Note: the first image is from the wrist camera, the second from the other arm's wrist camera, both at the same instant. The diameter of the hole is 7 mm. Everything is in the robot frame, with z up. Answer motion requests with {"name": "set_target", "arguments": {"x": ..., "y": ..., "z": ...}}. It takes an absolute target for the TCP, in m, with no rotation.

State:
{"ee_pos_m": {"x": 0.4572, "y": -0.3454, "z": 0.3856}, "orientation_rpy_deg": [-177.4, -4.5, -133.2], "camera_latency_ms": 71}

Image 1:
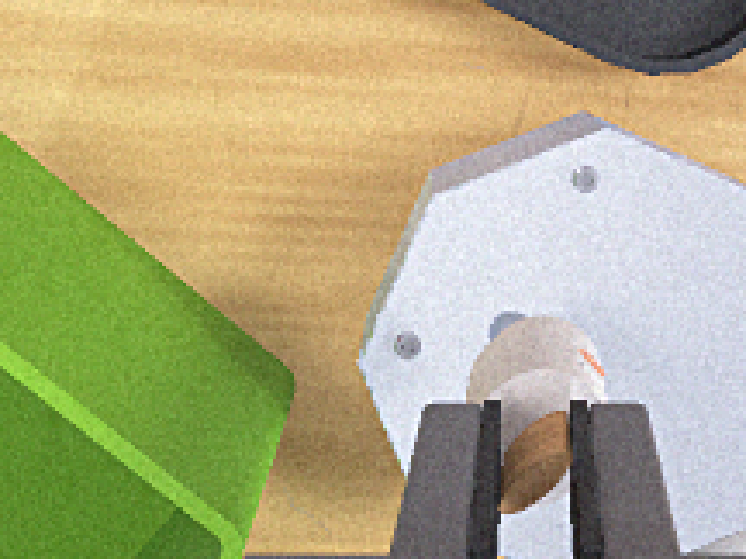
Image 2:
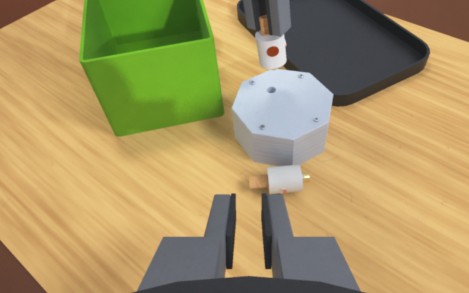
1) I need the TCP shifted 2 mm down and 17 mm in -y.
{"name": "set_target", "arguments": {"x": 0.4572, "y": -0.3624, "z": 0.3836}}

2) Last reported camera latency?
71 ms
